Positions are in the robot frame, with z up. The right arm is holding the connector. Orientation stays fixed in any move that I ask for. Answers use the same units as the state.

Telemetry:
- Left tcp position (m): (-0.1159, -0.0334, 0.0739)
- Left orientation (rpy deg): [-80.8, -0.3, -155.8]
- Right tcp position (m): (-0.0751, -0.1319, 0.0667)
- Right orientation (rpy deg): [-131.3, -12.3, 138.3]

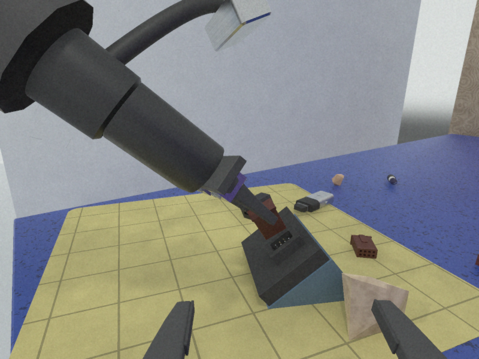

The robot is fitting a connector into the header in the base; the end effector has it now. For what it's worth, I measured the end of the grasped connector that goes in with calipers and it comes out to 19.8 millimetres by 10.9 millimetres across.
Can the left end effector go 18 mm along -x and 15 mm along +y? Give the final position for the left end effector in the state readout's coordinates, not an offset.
(-0.1339, -0.0184, 0.0739)
